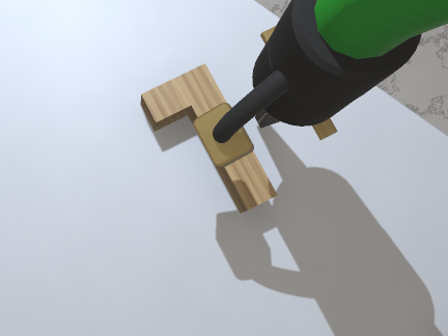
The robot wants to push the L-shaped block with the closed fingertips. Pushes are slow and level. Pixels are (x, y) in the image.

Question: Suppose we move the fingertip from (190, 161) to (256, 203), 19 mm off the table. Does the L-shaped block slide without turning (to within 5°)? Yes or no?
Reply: No
